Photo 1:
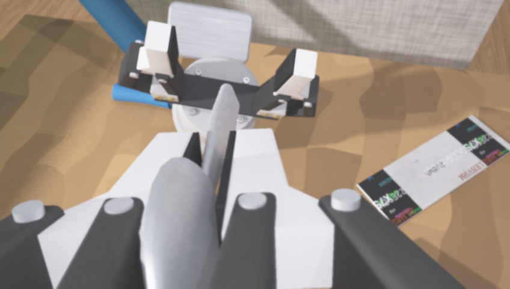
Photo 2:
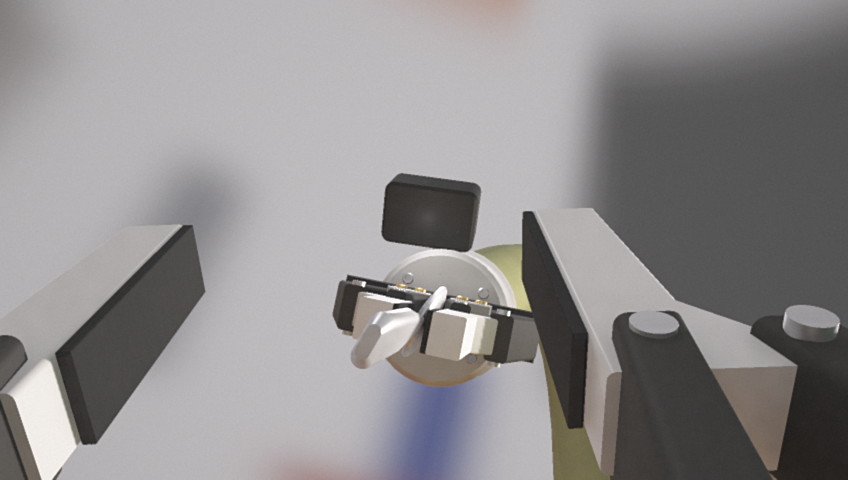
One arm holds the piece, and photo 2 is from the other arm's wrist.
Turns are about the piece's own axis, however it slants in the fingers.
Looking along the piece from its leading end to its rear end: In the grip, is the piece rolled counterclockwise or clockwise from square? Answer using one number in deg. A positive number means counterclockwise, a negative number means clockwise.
-19
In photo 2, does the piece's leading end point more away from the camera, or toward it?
Toward
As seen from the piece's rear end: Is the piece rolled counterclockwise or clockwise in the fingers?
Counterclockwise
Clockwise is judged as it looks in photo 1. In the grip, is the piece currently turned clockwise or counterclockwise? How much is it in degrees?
19° counterclockwise
